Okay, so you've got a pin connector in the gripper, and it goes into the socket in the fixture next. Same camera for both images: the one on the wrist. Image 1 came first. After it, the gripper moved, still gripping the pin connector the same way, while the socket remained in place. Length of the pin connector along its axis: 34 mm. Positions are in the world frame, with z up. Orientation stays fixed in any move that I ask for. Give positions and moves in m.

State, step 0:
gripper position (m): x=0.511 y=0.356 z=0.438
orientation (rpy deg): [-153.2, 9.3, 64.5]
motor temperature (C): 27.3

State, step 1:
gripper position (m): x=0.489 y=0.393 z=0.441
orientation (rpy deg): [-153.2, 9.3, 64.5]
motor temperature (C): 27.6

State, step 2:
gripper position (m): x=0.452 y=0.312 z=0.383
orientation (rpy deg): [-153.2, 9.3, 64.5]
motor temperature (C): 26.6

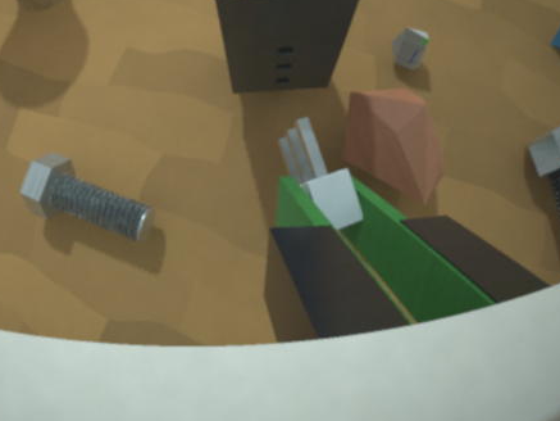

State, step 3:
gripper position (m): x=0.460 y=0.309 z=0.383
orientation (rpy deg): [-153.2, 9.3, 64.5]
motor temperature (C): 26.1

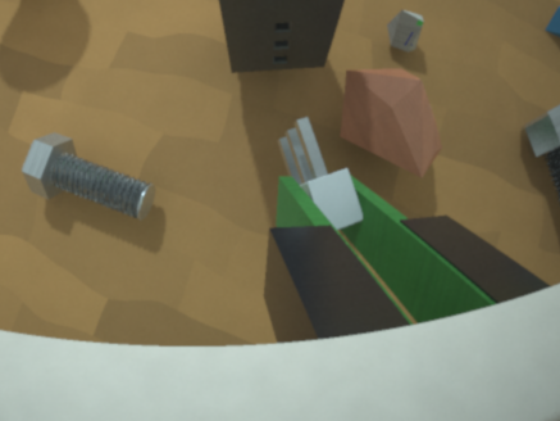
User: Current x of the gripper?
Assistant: 0.460
